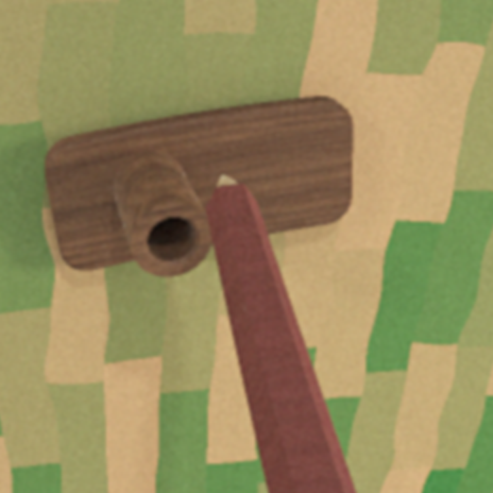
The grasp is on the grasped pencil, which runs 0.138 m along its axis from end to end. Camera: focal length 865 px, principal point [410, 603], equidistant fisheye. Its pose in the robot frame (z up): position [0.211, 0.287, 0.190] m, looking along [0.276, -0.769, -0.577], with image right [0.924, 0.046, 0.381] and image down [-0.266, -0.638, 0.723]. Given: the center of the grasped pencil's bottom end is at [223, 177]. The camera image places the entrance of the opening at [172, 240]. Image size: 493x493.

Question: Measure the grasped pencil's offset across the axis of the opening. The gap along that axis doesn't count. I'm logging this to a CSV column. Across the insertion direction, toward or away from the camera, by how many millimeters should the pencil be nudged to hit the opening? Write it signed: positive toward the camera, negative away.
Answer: -7.0
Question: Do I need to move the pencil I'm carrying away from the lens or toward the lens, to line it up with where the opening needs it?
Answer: I need to move it away from the lens.
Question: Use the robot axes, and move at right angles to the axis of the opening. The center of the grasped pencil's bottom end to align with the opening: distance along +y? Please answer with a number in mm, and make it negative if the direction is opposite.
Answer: -11.2
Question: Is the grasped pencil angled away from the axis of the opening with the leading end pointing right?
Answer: yes
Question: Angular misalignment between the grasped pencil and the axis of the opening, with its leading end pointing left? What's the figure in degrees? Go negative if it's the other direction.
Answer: -6.3
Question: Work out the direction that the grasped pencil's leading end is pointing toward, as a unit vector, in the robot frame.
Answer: [0.12, -0.01, -0.99]
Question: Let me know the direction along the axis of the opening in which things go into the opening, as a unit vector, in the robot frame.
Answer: [0.00, 0.00, -1.00]
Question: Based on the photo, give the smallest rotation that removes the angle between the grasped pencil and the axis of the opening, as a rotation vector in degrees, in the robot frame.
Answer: [1, 7, 0]
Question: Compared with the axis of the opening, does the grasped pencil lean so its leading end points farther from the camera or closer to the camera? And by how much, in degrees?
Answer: farther, 2.8°
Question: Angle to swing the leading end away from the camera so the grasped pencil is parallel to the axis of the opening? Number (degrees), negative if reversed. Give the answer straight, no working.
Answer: -2.8
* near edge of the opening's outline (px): [161, 221]
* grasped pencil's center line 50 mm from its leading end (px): [258, 305]
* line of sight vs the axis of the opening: 26.3°
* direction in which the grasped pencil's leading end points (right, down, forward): [-0.27, -0.74, 0.61]
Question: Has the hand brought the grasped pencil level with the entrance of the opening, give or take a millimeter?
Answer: yes
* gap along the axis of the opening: 0.2 mm
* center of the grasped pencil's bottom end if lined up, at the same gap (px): [172, 241]
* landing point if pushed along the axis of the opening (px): [223, 177]
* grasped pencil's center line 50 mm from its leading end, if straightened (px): [301, 301]
